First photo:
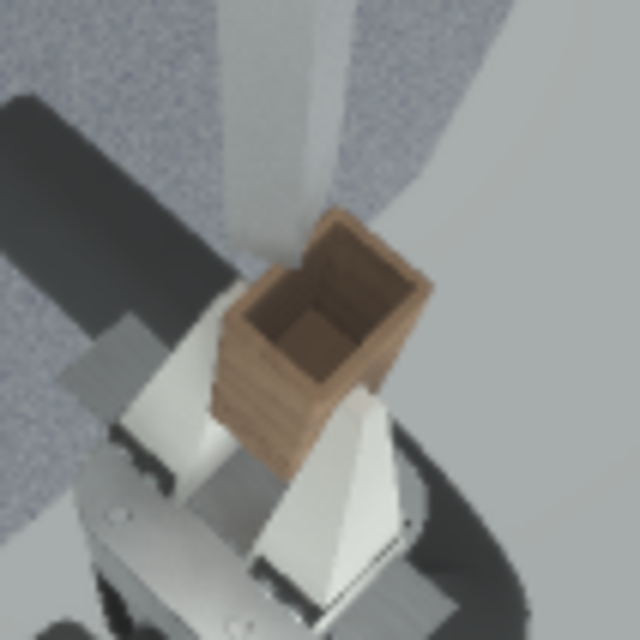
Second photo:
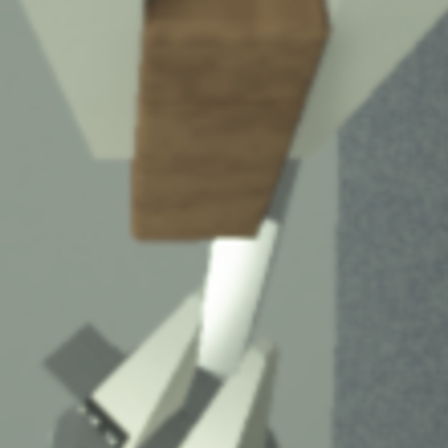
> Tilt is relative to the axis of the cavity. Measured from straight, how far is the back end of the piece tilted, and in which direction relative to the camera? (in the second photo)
2°, toward the camera
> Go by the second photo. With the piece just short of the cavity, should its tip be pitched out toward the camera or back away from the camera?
Out toward the camera
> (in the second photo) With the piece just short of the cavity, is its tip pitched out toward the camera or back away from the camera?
Back away from the camera
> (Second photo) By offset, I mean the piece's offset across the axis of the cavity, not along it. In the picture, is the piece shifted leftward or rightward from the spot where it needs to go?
It's shifted rightward.
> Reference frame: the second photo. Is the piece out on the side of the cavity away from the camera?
Yes
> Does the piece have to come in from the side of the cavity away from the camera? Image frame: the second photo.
Yes
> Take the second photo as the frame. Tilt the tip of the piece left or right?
Right
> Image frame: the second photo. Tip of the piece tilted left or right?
Left
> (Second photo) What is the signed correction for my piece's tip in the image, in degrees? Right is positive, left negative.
3°
